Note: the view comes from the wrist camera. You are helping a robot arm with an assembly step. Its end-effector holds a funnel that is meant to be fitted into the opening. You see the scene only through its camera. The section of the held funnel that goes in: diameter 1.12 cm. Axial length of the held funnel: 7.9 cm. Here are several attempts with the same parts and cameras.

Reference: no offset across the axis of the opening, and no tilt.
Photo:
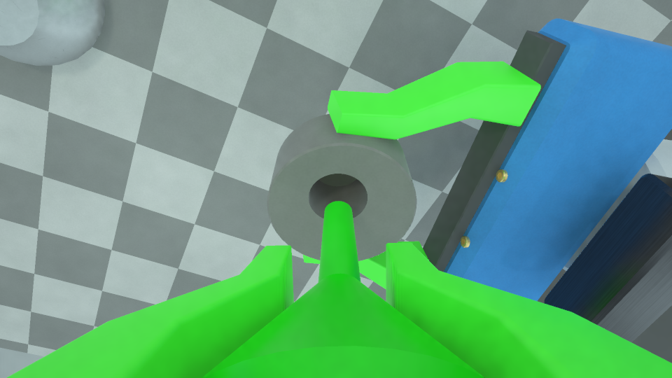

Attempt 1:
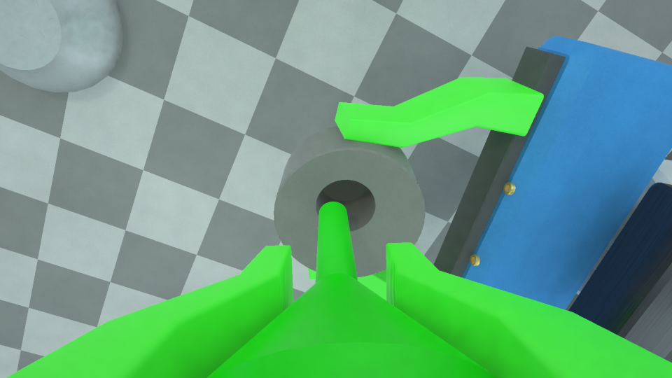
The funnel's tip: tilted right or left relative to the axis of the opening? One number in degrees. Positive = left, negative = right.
2

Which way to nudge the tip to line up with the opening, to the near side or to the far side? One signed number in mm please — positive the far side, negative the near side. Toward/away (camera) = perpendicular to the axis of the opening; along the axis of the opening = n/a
1

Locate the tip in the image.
(332,212)

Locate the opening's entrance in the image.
(345,206)

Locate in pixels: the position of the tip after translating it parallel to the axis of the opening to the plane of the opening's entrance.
(333,205)

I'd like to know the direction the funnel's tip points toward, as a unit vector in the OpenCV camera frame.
[-0.04, -0.56, 0.83]

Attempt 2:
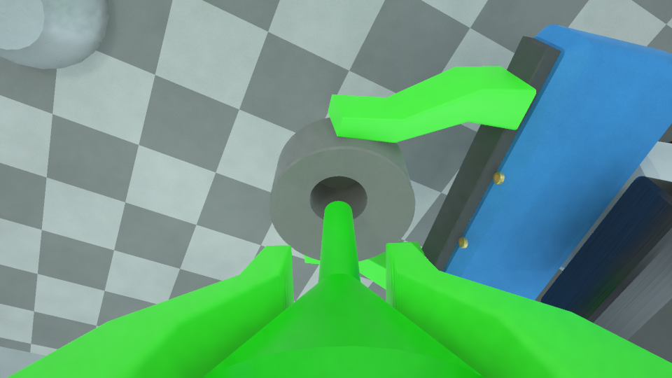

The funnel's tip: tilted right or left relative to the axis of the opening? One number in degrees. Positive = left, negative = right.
0

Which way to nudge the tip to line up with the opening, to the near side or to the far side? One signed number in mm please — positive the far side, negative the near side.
2

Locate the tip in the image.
(338,212)

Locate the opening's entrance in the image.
(338,200)

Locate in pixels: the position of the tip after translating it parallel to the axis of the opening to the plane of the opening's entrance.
(337,195)

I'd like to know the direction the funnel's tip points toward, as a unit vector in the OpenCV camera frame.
[-0.01, -0.56, 0.83]

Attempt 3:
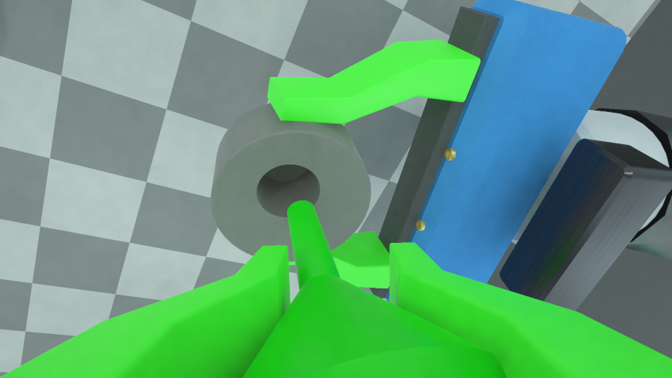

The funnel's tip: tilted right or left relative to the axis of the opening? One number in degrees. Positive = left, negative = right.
3

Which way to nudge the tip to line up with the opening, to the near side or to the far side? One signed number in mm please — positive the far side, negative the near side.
-6

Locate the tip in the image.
(301,211)

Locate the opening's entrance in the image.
(288,191)

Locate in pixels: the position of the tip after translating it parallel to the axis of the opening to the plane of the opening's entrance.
(300,206)

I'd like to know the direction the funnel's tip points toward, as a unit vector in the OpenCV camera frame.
[-0.23, -0.58, 0.78]
